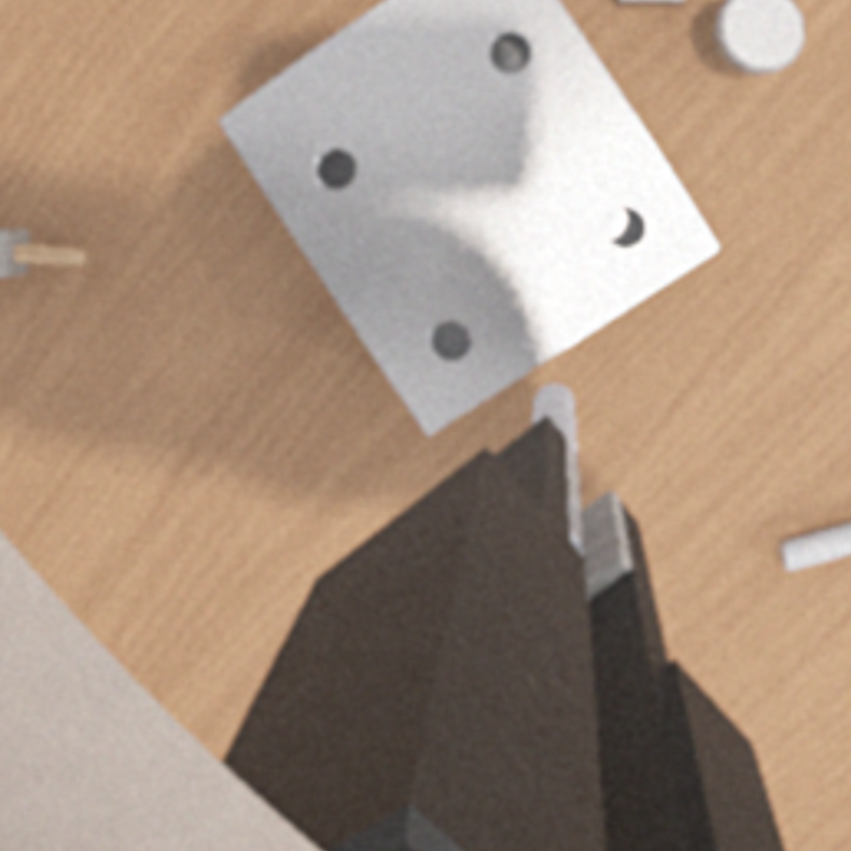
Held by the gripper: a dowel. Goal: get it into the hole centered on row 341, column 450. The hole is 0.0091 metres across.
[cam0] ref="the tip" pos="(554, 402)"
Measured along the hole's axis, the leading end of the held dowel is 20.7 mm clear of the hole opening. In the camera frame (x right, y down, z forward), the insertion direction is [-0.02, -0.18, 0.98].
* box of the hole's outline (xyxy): [429, 321, 470, 362]
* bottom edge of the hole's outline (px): (450, 362)
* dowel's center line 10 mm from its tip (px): (554, 416)
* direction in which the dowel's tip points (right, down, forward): [0.00, -0.23, 0.97]
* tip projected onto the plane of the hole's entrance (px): (553, 382)

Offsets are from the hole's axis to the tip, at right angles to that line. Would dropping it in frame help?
No

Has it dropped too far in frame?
Yes
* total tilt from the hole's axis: 3°
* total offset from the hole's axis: 24.4 mm
